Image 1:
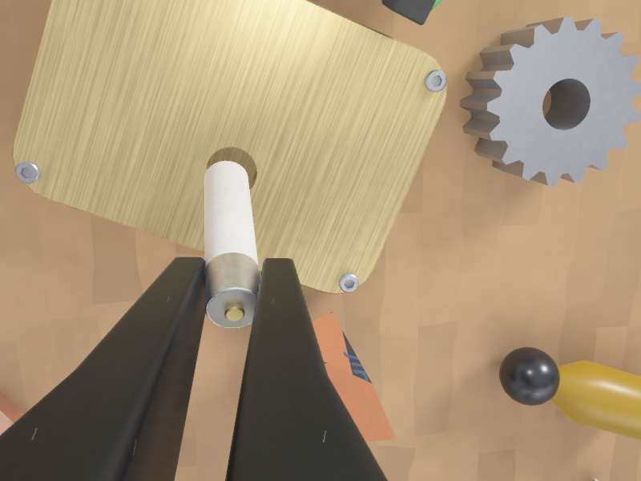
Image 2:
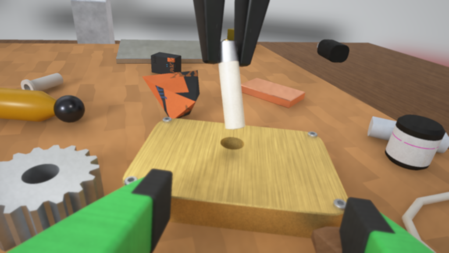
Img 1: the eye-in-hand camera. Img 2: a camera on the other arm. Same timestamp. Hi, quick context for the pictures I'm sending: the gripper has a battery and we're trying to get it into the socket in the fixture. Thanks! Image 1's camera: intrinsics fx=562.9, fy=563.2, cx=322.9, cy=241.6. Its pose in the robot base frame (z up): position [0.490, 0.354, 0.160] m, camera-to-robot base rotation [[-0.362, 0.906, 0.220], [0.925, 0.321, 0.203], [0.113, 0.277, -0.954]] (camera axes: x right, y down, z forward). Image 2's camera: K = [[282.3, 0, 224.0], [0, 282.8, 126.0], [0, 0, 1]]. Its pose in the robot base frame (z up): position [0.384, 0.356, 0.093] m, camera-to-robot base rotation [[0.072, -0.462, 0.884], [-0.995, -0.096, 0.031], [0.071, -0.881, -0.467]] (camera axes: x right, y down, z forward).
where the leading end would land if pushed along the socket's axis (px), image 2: x=233, y=142
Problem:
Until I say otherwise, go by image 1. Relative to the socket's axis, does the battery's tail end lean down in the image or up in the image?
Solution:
down
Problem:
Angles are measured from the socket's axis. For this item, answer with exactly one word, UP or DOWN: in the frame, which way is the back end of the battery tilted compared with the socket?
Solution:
DOWN
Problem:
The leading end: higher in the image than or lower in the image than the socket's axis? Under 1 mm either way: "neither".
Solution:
neither
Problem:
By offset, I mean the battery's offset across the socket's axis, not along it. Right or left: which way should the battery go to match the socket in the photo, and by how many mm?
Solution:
Right, 0.9 mm
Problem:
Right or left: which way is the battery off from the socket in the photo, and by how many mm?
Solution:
Left, 0.9 mm
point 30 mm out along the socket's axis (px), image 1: x=225, y=195
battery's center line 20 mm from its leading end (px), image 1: x=229, y=229
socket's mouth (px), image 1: x=231, y=172
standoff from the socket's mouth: 9.2 mm
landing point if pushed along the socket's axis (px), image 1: x=228, y=172
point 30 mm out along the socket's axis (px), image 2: x=237, y=90
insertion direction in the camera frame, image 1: [-0.11, -0.28, 0.95]
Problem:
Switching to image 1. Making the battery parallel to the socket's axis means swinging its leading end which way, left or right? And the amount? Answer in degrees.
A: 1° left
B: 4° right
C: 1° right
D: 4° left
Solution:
B
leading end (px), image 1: x=226, y=178
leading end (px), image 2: x=235, y=127
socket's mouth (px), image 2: x=232, y=143
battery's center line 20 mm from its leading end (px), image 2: x=231, y=89
